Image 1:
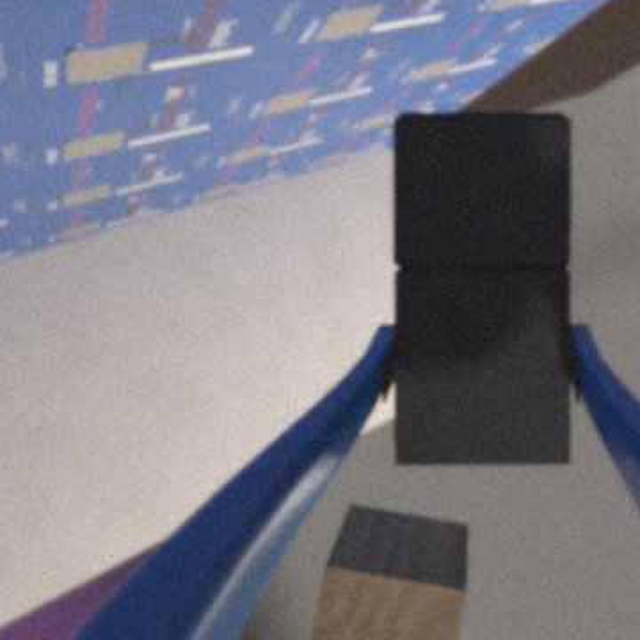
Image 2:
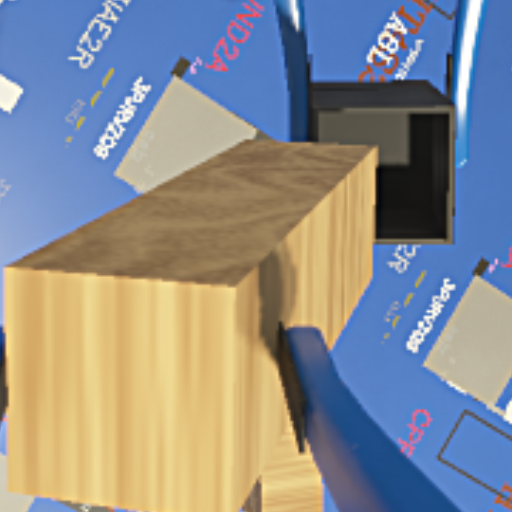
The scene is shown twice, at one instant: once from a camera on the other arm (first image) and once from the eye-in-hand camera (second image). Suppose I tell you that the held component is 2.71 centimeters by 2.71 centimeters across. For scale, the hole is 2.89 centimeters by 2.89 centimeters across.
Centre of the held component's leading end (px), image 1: [403, 543]
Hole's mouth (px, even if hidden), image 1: [484, 435]
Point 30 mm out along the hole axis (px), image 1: [484, 581]
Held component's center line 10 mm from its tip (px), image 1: [394, 590]
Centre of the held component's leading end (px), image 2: [308, 208]
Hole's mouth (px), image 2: [383, 176]
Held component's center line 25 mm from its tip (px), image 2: [282, 233]
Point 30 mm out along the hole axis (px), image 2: [393, 202]
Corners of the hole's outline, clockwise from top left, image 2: [318, 112], [450, 111], [447, 239], [318, 239]
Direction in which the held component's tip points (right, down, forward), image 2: [0.28, -0.15, 0.95]
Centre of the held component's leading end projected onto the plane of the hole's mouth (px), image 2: [308, 187]
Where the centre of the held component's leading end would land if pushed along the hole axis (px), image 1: [402, 431]
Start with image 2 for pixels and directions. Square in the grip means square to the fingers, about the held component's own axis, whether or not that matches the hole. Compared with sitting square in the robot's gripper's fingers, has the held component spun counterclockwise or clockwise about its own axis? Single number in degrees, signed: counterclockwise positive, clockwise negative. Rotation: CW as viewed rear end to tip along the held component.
0
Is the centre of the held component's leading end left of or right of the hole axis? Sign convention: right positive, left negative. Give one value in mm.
-16.7
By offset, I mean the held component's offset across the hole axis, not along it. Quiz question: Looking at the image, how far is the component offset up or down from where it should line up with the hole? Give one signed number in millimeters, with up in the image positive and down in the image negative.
-2.8 mm
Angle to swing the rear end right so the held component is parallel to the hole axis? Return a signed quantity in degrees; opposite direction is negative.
11
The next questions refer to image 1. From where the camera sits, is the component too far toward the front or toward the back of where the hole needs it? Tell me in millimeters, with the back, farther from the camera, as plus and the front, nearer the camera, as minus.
+3.7 mm
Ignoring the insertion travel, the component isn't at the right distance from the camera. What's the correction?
Bring it closer to the camera.
